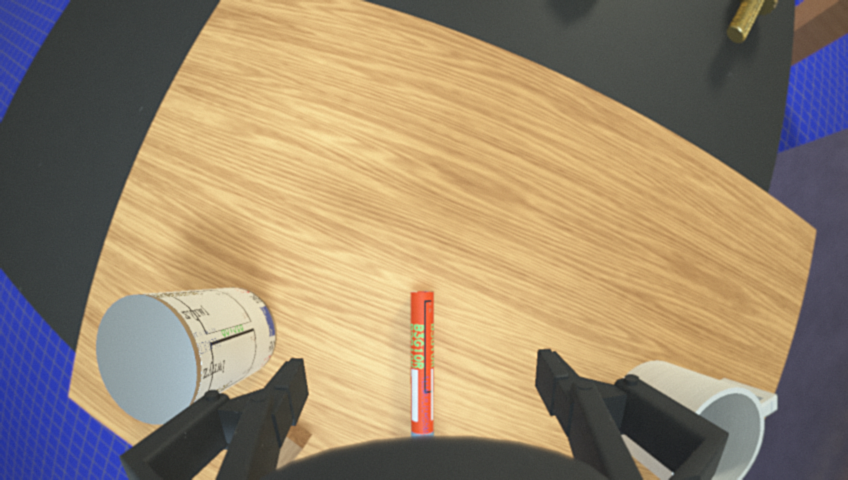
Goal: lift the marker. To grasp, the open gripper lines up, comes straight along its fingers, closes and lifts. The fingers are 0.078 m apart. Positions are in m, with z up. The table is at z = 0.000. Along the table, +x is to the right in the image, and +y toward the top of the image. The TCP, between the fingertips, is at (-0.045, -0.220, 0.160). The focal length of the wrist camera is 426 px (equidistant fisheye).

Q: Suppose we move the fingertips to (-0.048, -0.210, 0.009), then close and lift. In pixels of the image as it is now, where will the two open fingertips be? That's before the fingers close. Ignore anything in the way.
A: (358, 310) and (472, 306)

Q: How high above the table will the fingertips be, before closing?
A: 0.009 m

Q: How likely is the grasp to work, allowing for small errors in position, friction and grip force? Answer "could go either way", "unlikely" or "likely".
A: likely
